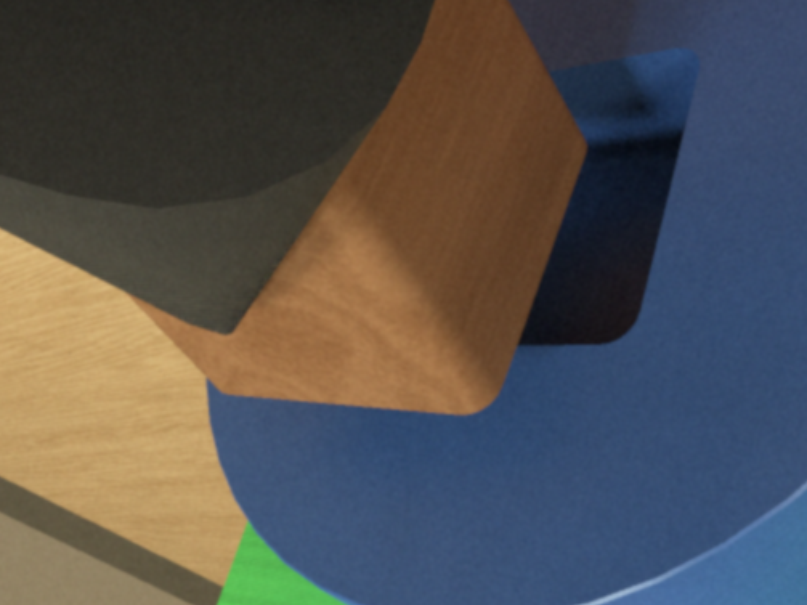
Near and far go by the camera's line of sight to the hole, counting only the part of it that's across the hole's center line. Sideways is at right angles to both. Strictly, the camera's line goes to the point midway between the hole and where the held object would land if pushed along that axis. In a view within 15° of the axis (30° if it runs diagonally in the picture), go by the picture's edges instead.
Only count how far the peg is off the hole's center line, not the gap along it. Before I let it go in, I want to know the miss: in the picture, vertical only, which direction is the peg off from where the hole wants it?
Down

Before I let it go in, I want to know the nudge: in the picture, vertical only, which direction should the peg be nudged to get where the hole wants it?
Up

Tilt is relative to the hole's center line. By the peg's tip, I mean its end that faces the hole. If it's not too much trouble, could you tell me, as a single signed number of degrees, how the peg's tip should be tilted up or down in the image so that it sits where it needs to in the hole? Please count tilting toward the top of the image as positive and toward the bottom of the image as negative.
+10°

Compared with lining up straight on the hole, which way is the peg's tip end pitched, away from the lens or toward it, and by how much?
Away from the lens, 2°

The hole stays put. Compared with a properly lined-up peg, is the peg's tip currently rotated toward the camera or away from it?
The tip is rotated 2° away from the camera.
